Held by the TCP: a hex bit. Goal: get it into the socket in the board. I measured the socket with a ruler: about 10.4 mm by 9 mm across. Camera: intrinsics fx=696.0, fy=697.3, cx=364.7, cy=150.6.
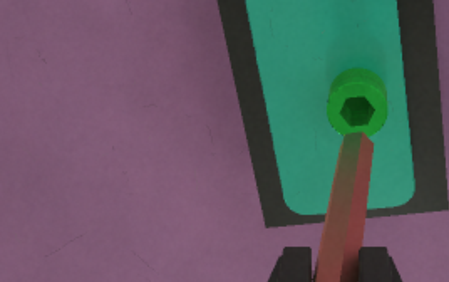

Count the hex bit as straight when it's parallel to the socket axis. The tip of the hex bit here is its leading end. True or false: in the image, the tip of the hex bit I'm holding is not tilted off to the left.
True

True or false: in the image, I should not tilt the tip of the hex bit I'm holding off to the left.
False

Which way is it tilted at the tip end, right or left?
right

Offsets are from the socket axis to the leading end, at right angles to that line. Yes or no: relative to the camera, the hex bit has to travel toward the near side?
Yes

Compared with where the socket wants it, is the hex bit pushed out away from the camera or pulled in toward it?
Pushed out

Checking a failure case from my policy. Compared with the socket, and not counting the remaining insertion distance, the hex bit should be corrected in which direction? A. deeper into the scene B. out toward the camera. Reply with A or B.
B

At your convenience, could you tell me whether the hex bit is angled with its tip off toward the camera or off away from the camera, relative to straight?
Toward

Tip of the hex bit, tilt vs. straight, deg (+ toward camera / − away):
2°
